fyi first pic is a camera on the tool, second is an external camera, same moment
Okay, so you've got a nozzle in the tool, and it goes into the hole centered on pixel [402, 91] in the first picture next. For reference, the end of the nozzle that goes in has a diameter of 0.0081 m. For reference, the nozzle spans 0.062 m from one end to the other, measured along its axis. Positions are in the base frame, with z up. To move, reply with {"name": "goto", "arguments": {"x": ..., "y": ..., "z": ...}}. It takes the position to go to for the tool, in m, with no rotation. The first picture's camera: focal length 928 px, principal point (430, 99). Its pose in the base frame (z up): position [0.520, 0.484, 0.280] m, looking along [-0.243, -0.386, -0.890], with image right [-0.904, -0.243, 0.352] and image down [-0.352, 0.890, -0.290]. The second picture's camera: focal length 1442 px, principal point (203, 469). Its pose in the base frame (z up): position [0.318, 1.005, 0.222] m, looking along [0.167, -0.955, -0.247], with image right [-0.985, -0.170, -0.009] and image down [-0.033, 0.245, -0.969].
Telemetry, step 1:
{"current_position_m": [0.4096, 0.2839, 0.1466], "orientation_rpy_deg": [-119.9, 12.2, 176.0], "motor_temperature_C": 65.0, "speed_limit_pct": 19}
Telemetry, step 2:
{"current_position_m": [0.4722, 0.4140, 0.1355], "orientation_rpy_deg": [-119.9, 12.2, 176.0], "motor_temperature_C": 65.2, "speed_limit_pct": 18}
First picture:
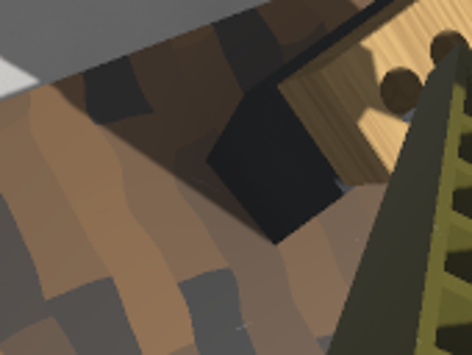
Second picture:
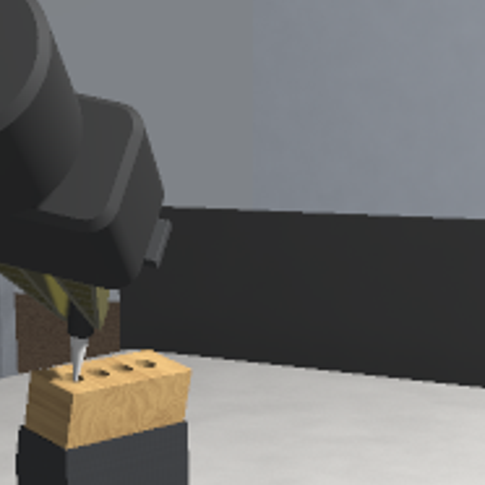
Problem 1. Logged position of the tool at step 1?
[0.4096, 0.2839, 0.1466]
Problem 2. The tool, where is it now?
[0.4722, 0.4140, 0.1355]
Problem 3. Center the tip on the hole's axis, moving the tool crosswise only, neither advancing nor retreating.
{"name": "goto", "arguments": {"x": 0.4747, "y": 0.4089, "z": 0.1366}}
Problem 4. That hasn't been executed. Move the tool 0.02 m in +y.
{"name": "goto", "arguments": {"x": 0.4722, "y": 0.4340, "z": 0.1355}}
